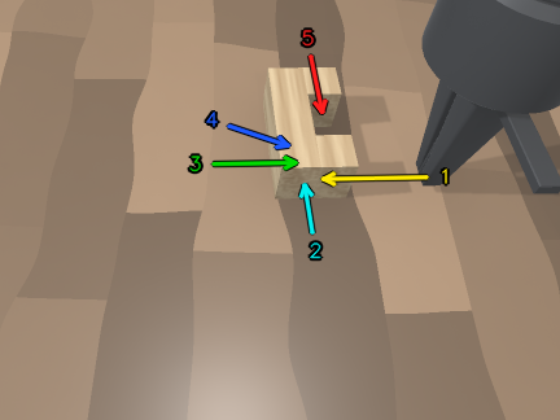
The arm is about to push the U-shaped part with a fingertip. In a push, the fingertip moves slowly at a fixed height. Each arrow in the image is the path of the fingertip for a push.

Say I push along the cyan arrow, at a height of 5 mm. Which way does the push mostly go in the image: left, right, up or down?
up

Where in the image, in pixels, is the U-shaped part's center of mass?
[301, 131]

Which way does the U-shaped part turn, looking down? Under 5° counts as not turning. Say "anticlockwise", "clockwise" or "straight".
straight
